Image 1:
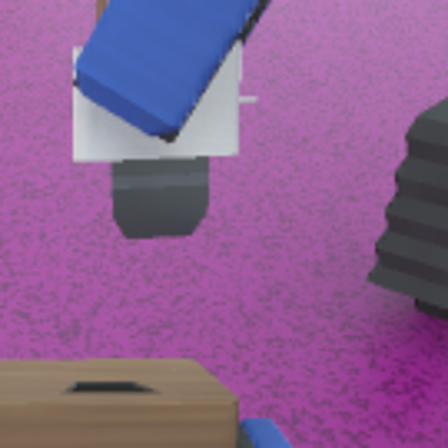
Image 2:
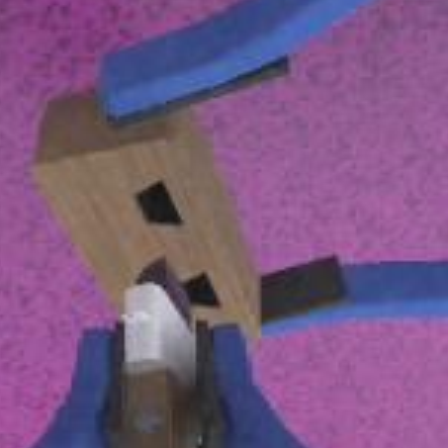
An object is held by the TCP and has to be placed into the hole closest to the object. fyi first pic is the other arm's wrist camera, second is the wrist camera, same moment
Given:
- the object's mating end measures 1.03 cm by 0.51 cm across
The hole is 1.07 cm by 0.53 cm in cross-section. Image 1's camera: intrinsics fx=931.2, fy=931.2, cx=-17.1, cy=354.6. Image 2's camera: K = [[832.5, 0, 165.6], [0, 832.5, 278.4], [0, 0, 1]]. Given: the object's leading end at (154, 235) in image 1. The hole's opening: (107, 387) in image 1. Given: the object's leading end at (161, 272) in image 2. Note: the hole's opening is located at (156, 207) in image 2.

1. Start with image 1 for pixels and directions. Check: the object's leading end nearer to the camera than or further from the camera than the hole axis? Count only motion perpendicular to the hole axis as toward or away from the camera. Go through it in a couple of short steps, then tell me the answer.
Image 1: tip at (154, 235), hole at (107, 387)
Image 2: tip at (161, 272), hole at (156, 207)
Let g be the gap along the axis, d the offset away from image 1's camera, and s the offset to the right in image 1
s ≈ 5.0 mm
In image 1 it looks 16.7 mm out along the axis: 0.97 g + 0.23 d - 0.01 s = 16.7
In image 2 it looks 1.5 mm across the axis (right is positive): -0.98 d - 0.22 s = 1.5
Solving: g = 17.9 mm, d = -2.7 mm
Answer: Nearer
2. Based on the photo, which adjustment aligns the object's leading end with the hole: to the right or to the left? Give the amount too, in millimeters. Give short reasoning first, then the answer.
Tip at (154, 235), hole at (107, 387)
Gap along the axis ≈ 17.8 mm
Pushed straight in, it lands at (151, 393)
Its miss has a component of 43.8 px to the right
Scale that way ≈ 8.78 px/mm
Offset = 43.8 / 8.78 = 5.0 mm
Answer: 5.0 mm left
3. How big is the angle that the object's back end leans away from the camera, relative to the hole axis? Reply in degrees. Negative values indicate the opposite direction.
-4
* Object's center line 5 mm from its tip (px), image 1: (154, 189)
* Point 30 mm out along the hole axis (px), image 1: (110, 123)
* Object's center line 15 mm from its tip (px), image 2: (163, 360)
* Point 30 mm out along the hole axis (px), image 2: (144, 363)
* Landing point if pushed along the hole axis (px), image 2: (167, 184)
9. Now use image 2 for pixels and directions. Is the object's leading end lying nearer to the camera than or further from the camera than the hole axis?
Nearer
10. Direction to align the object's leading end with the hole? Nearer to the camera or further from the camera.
Further
